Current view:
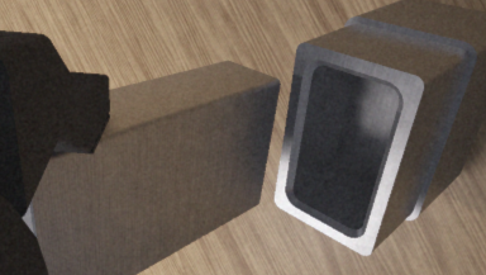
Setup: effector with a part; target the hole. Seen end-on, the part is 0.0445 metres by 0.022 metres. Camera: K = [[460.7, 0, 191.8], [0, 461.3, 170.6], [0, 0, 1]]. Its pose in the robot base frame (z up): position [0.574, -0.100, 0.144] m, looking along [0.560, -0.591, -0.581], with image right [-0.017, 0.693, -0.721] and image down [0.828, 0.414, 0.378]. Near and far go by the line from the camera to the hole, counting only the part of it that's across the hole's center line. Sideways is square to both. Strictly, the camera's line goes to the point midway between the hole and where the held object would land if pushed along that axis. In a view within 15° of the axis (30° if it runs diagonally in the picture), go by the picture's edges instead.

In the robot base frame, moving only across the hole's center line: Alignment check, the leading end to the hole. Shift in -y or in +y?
+y
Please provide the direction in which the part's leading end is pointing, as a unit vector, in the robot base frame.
[0.07, 0.00, -1.00]
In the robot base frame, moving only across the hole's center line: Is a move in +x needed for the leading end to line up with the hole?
no
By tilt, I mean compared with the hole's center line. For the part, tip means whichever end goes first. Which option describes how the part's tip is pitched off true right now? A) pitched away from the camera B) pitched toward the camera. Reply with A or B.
A
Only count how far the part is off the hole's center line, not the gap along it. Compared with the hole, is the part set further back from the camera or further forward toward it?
Further back
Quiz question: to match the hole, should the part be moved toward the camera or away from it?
Toward it
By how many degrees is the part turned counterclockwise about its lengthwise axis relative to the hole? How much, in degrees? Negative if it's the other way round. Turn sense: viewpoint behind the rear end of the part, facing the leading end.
0.0
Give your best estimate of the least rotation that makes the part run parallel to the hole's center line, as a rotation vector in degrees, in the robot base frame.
[0, 4, 0]
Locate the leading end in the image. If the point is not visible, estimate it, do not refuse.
(243, 134)
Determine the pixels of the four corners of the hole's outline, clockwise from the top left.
(310, 63), (399, 92), (357, 237), (288, 198)
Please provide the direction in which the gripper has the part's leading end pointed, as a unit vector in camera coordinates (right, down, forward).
[0.72, -0.32, 0.62]
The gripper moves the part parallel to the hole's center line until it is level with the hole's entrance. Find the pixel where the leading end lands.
(263, 124)
